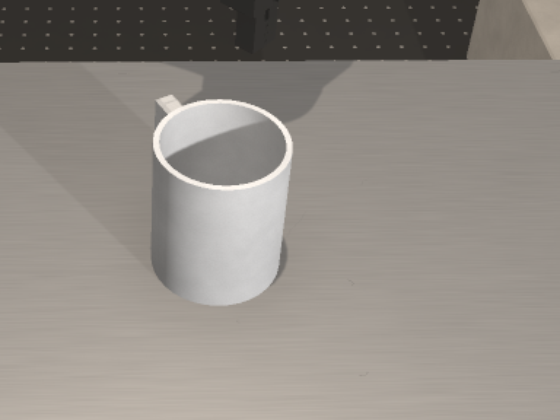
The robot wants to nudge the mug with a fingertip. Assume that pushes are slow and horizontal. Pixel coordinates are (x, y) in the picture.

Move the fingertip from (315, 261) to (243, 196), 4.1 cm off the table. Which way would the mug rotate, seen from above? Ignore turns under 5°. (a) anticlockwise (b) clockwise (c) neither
a
